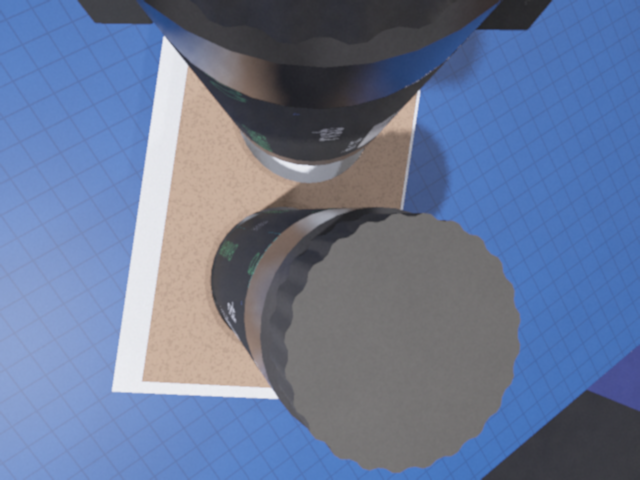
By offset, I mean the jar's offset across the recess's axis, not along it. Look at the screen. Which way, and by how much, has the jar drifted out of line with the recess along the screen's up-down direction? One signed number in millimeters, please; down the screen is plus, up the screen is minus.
-0.9 mm
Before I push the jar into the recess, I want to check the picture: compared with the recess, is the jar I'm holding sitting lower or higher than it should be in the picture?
higher
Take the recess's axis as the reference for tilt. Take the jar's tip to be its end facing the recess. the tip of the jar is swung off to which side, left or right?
right
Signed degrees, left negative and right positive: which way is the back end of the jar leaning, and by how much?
-16°
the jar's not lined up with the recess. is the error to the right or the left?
to the left
